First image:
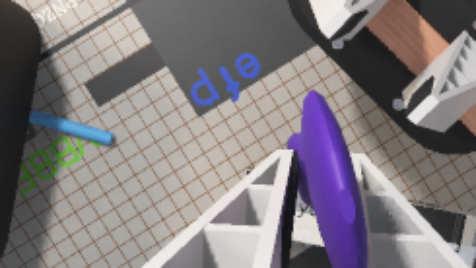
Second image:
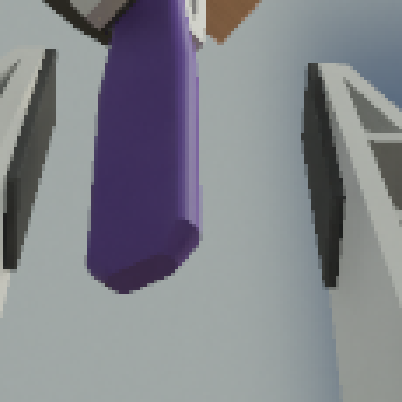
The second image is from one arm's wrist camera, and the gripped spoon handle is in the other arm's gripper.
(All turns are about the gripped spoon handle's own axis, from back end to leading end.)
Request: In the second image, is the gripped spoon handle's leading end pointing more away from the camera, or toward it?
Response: Toward
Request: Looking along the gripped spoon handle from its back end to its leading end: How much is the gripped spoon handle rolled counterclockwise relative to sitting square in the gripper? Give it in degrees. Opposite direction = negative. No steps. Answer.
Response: 15
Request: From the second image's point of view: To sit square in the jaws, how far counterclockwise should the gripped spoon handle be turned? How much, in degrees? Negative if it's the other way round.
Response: 15
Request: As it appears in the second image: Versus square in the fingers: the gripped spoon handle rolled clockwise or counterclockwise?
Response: Clockwise
